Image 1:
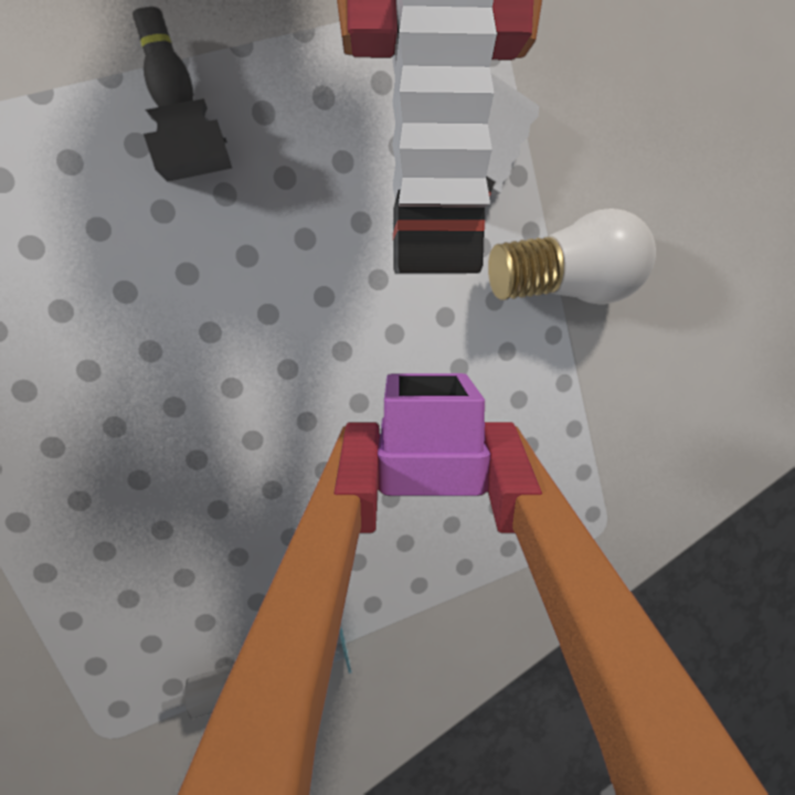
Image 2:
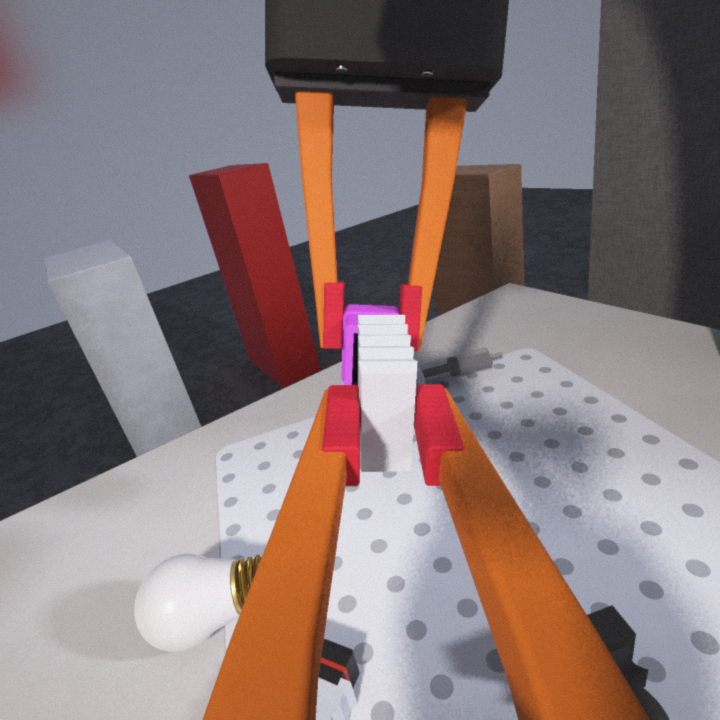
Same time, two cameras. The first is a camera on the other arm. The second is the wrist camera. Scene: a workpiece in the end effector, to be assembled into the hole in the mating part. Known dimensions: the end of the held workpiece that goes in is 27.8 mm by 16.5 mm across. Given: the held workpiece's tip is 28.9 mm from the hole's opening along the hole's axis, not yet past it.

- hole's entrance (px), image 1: [430, 384]
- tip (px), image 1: [432, 274]
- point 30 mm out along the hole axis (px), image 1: [432, 270]
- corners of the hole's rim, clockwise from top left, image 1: [398, 375], [456, 375], [469, 396], [398, 396]
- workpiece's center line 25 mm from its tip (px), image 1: [434, 150]
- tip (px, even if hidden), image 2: [379, 348]
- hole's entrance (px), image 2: [371, 362]
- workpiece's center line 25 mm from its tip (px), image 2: [382, 379]
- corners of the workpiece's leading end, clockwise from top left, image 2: [358, 316], [400, 316], [398, 377], [358, 378]
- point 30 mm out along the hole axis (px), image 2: [373, 395]
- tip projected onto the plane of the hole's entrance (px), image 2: [376, 320]
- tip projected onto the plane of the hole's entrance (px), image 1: [431, 402]
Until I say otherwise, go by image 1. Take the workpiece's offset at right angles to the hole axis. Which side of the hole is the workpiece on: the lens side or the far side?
the lens side
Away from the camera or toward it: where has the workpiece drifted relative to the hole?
Toward it
